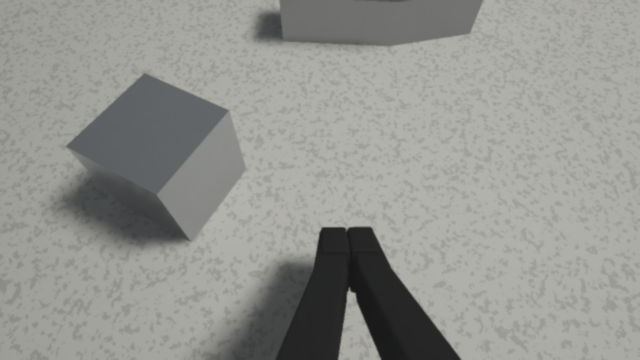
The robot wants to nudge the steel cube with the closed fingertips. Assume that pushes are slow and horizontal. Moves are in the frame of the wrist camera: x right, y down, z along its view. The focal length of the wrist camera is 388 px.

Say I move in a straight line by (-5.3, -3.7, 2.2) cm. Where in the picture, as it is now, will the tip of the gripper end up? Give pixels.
(205, 141)

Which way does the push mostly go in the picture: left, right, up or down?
left

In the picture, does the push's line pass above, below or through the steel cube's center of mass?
Above it

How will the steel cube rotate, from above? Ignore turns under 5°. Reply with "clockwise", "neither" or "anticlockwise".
anticlockwise
